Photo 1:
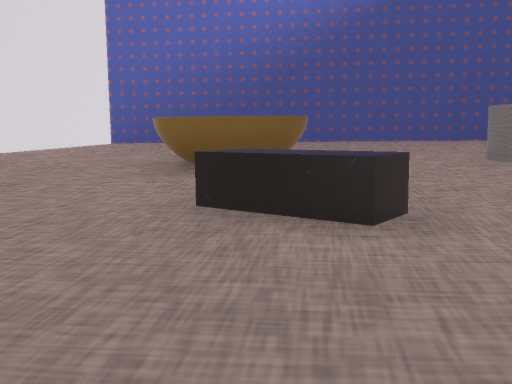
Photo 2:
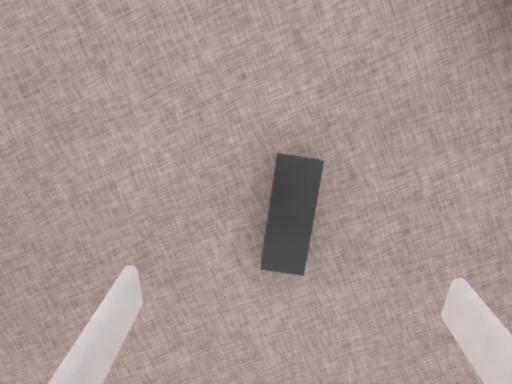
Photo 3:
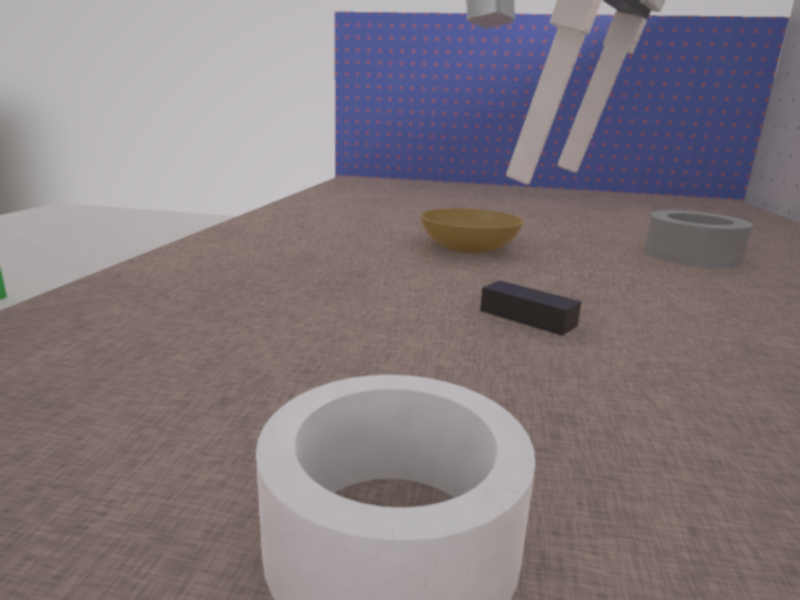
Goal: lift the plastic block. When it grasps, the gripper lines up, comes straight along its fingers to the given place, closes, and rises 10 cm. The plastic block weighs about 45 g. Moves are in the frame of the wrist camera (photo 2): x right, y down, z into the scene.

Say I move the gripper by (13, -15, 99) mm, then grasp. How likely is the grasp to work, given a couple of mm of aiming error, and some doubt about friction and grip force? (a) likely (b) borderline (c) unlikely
b

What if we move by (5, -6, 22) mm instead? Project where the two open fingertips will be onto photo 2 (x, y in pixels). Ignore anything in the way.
(173, 255) and (424, 264)

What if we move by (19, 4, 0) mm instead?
(197, 297) and (501, 309)
